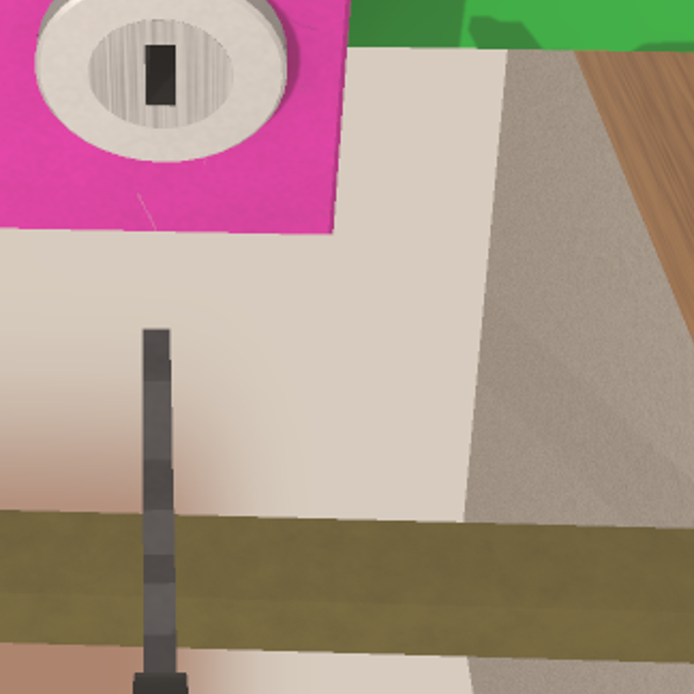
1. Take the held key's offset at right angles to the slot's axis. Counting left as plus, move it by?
0.8 mm
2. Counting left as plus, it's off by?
-0.8 mm
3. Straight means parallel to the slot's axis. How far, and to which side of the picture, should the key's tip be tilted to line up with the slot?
3° to the right
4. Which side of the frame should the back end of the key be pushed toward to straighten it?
Left
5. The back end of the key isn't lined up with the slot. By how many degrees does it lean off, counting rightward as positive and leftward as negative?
+3°
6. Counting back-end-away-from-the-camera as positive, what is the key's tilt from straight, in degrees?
4 degrees
